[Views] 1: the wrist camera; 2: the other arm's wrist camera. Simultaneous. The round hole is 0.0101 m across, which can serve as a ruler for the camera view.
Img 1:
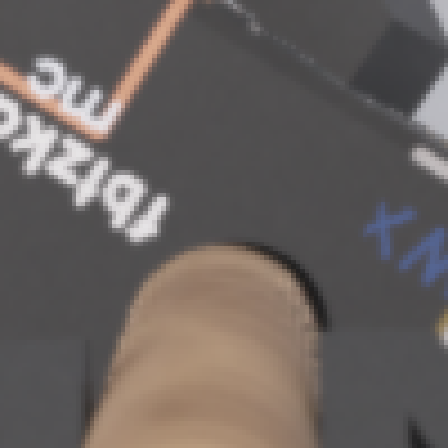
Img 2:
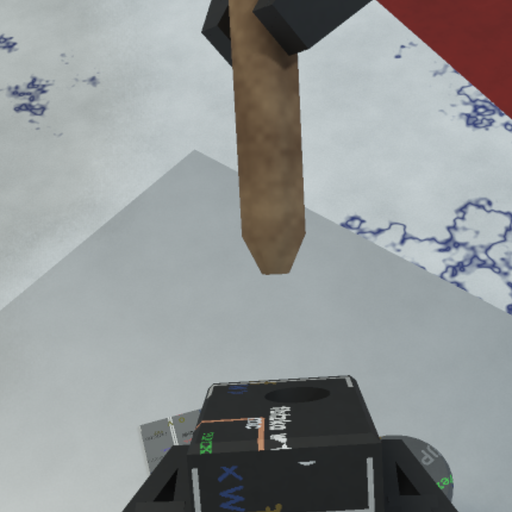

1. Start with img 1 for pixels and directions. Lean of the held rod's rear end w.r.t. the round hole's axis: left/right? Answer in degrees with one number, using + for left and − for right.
-1
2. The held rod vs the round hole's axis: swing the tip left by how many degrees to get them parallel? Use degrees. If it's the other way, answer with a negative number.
-1
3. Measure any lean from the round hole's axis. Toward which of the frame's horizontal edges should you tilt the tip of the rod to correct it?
Toward the bottom edge
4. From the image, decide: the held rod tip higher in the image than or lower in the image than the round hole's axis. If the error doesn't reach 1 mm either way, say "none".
Higher
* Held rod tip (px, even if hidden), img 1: (223, 324)
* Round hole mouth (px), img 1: (239, 331)
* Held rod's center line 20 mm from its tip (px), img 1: (214, 389)
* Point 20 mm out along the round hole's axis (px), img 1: (223, 379)
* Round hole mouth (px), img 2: (297, 394)
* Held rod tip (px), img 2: (275, 273)
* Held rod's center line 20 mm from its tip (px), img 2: (268, 132)
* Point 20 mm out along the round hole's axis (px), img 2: (289, 263)
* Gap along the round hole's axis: 19 mm
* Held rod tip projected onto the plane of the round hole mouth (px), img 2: (283, 397)
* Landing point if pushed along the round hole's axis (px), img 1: (238, 284)
